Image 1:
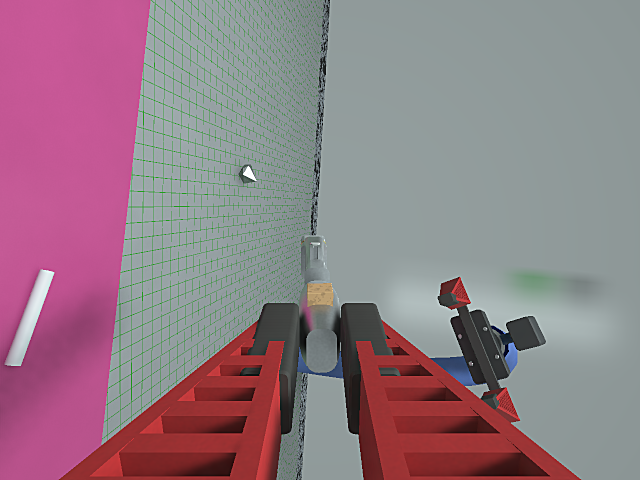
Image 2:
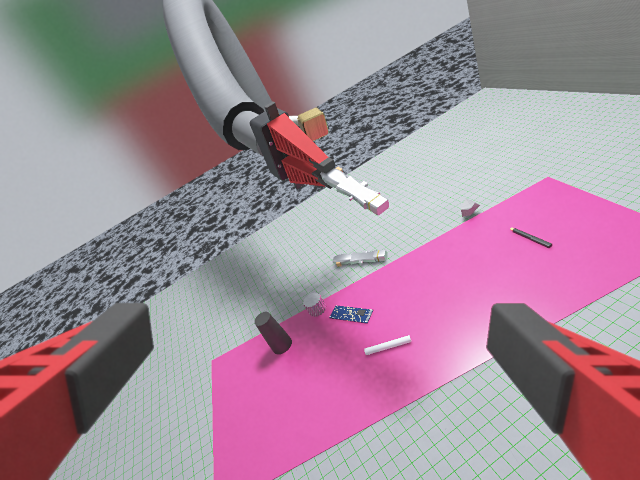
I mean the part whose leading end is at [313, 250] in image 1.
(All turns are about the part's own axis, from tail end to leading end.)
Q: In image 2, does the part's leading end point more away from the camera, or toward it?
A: Toward

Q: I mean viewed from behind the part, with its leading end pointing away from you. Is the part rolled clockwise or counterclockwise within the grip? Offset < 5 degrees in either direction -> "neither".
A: neither

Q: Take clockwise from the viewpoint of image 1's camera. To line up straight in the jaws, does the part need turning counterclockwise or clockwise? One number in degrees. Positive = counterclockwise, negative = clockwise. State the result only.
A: 0.0
